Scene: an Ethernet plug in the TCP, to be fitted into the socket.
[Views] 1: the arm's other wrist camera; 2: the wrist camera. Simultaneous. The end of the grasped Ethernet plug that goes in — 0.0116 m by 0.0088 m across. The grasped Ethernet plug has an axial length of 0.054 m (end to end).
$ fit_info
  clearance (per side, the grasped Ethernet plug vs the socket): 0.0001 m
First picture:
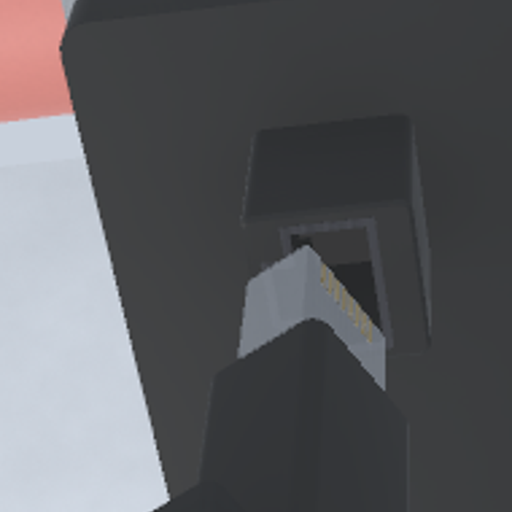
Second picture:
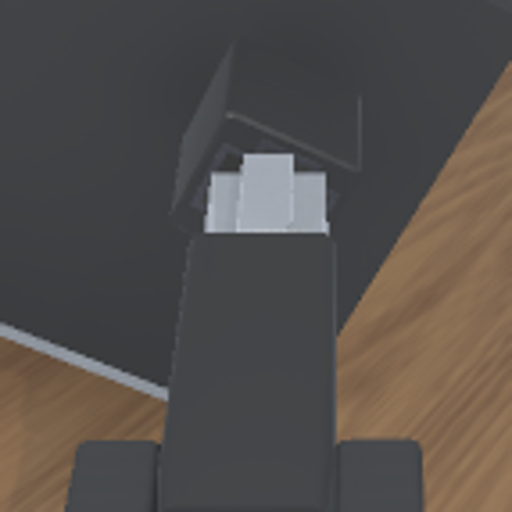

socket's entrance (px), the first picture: (337, 288)
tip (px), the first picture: (317, 308)
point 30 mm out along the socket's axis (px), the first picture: (327, 485)
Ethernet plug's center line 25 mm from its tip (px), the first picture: (306, 472)
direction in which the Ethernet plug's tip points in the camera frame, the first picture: [0.00, -0.61, 0.79]
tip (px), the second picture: (270, 200)
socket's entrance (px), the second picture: (265, 199)
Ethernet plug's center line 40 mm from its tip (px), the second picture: (252, 444)
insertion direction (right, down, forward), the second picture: [0.00, -0.61, 0.79]
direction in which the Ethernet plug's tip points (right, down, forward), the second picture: [0.00, -0.61, 0.79]
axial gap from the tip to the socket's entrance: 2.9 mm
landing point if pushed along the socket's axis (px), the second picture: (271, 186)
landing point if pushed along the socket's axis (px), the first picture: (318, 292)

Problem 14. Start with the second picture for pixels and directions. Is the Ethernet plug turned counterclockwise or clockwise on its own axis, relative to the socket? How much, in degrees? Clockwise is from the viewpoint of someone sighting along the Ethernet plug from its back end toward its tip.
counterclockwise, 27.7°

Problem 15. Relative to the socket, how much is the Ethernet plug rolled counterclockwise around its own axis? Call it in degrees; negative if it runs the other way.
27.7

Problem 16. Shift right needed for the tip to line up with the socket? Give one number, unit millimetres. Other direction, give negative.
-0.5

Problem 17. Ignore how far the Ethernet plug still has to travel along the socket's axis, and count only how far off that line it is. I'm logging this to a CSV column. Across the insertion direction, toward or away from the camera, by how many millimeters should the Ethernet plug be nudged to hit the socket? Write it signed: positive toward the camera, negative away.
-1.7

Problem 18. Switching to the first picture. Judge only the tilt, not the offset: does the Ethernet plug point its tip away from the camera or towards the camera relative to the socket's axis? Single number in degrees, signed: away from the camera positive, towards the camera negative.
0.0

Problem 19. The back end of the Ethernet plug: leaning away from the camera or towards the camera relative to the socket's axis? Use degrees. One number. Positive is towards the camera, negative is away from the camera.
0.0
